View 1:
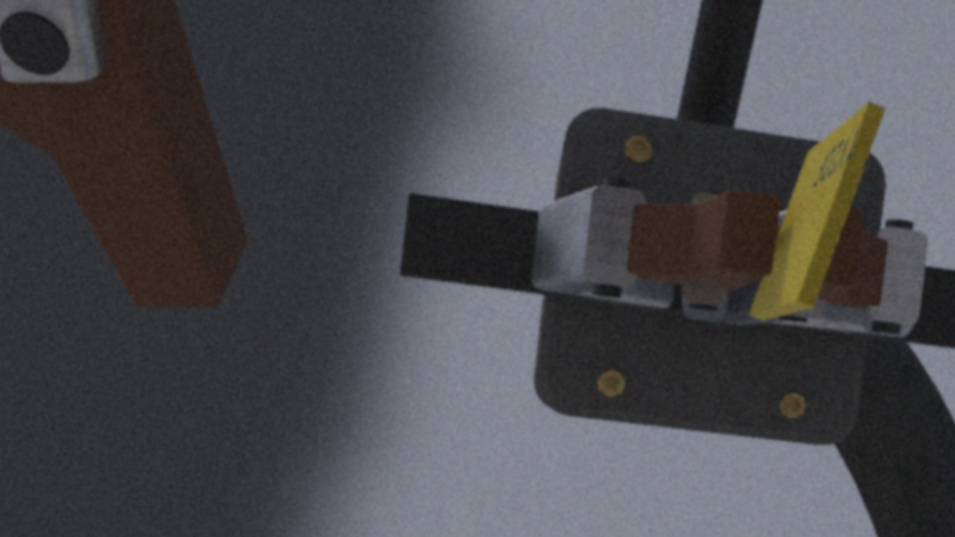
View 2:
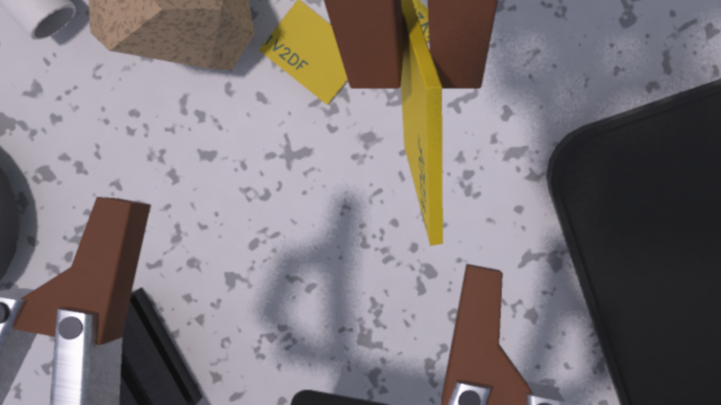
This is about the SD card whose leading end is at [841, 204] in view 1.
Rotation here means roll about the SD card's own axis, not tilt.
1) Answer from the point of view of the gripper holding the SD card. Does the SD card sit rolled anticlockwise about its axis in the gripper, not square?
Yes
